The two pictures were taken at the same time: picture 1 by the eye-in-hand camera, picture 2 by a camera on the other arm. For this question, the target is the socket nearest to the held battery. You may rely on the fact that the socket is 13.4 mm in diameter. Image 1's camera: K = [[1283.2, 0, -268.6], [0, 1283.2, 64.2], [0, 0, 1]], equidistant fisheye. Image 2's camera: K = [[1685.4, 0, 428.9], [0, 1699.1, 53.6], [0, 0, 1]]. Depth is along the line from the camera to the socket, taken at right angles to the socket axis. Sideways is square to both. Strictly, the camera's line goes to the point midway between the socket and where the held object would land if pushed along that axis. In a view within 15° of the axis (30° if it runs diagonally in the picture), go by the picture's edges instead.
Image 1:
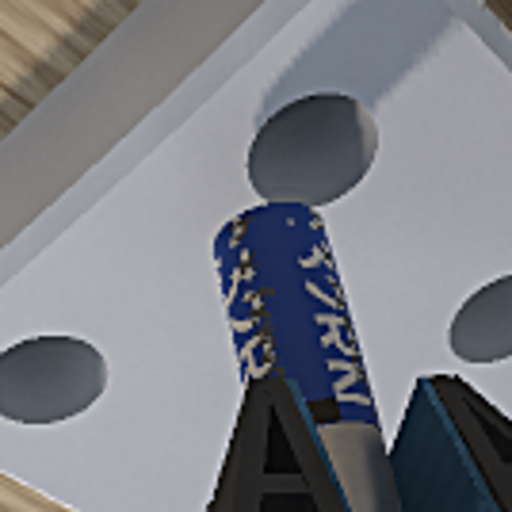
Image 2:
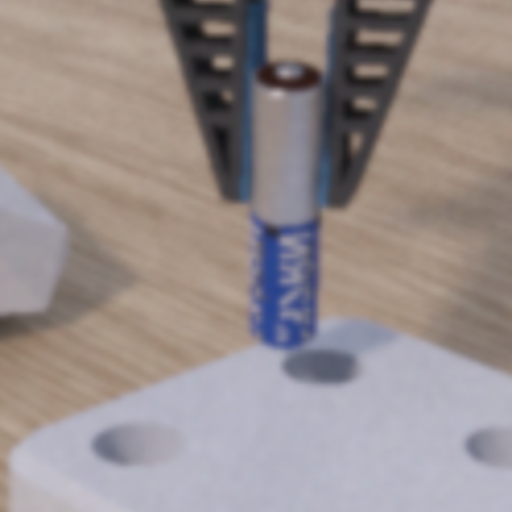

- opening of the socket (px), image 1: (313, 153)
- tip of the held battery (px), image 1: (267, 235)
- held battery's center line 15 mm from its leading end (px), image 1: (303, 376)
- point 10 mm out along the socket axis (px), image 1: (346, 218)
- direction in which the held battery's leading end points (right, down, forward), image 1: [0.04, -0.71, 0.71]
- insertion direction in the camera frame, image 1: [0.07, -0.52, 0.85]
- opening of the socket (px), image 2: (323, 367)
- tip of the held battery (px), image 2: (283, 330)
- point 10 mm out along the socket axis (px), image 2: (325, 306)
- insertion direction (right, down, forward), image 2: [-0.05, 0.97, 0.24]
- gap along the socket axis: 7 mm
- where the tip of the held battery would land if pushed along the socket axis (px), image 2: (281, 374)
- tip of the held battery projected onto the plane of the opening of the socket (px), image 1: (247, 186)
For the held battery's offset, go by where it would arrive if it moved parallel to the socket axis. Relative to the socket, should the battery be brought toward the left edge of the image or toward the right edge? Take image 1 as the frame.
It should be brought toward the right edge.
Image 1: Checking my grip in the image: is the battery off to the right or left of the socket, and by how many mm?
Left, 7 mm
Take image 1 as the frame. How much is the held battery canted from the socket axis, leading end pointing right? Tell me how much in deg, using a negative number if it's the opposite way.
6
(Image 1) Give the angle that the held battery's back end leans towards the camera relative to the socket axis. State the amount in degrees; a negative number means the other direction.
-12
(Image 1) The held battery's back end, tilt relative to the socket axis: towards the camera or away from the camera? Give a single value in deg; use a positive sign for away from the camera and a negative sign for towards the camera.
12
